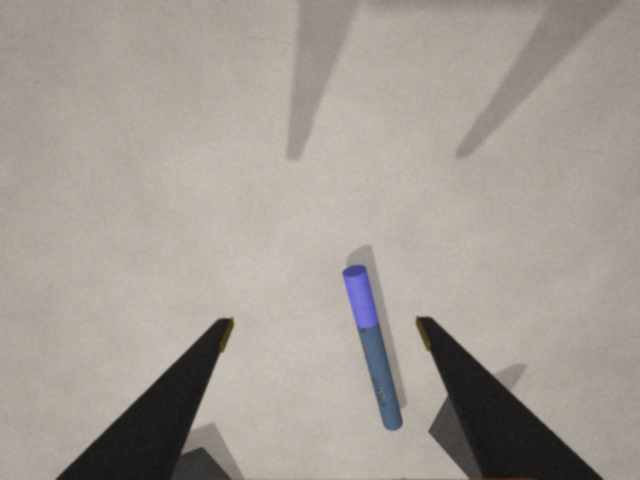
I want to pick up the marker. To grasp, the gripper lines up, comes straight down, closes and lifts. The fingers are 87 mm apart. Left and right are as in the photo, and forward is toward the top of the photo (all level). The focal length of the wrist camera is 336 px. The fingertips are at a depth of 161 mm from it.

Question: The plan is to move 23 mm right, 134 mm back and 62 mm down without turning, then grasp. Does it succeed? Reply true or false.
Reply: true

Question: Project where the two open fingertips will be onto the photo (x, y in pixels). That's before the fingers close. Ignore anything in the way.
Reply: (297, 415) and (406, 415)

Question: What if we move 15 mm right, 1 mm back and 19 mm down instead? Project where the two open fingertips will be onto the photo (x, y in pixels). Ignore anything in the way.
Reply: (270, 302) and (434, 300)

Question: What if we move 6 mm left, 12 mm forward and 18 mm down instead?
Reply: (228, 280) and (396, 279)

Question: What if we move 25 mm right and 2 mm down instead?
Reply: (285, 319) and (466, 317)

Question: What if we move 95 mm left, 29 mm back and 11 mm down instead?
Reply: (69, 353) and (229, 352)

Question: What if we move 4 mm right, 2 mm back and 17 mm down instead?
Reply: (250, 306) and (414, 304)

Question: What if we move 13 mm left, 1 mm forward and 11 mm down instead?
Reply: (214, 305) and (385, 303)

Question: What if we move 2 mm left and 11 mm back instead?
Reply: (232, 340) and (409, 338)
